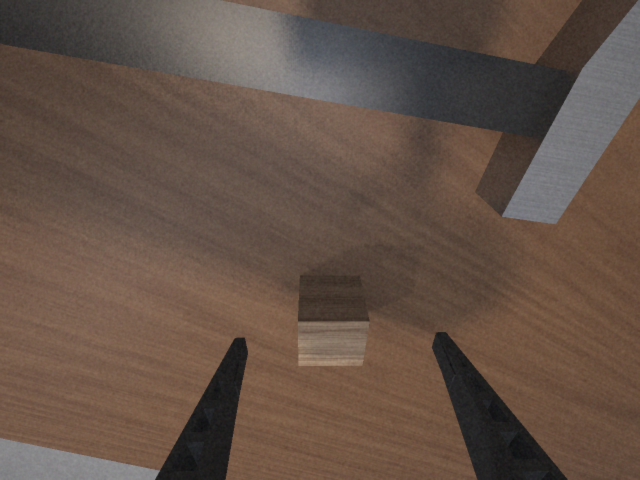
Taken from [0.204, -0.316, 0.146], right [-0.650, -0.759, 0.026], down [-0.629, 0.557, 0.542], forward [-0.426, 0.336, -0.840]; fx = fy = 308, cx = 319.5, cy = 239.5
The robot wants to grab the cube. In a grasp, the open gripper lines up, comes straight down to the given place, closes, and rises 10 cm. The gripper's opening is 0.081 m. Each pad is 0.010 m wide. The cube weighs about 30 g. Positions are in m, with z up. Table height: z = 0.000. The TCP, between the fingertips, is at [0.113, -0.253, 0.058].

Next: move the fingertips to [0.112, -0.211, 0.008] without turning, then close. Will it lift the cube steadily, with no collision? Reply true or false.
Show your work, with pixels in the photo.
Open fingertips: [215, 308] and [347, 305]
Their height above the table: 0.008 m
Way in: a finger hits the cube at [353, 336].
Answer: false

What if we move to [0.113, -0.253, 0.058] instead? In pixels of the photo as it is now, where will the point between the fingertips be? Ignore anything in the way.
[340, 341]

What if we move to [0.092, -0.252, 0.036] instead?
[359, 329]
